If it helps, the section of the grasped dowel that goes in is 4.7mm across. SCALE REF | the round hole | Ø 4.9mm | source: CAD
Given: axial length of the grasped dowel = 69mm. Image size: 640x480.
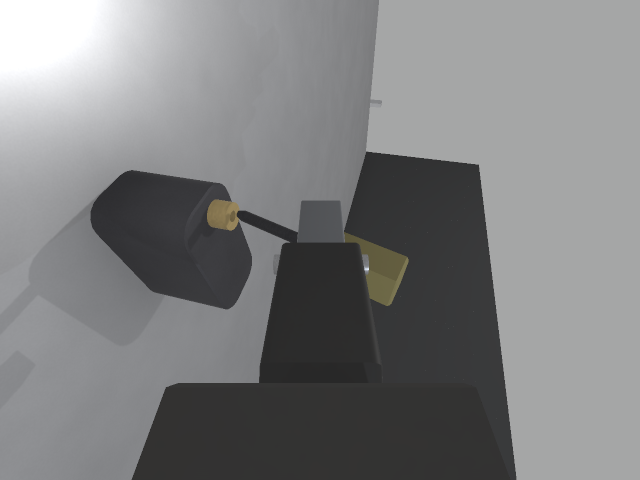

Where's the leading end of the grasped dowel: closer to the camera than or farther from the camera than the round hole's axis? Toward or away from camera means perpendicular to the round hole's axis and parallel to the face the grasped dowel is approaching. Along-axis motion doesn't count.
Closer

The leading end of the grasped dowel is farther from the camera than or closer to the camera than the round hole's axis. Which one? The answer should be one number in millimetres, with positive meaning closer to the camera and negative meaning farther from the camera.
2.1

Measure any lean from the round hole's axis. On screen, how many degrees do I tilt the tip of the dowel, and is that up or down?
11°, down

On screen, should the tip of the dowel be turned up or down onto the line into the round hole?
down

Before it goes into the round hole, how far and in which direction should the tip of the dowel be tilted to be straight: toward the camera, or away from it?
9° toward the camera

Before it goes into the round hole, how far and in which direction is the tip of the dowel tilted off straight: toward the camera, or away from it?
9° away from the camera

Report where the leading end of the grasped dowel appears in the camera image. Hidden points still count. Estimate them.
[238, 213]

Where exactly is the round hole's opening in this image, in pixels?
[232, 216]

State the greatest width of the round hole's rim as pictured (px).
12

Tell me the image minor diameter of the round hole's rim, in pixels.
6

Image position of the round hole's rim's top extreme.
[233, 210]

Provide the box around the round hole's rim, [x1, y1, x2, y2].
[229, 210, 235, 222]

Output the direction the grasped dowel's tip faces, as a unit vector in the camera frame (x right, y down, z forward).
[-0.87, -0.36, 0.33]

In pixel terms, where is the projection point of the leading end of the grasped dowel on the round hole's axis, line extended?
[240, 217]

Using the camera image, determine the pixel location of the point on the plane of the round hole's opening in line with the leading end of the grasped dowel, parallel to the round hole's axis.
[231, 212]

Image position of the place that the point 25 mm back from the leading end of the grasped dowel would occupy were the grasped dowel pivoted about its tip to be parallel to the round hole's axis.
[296, 223]
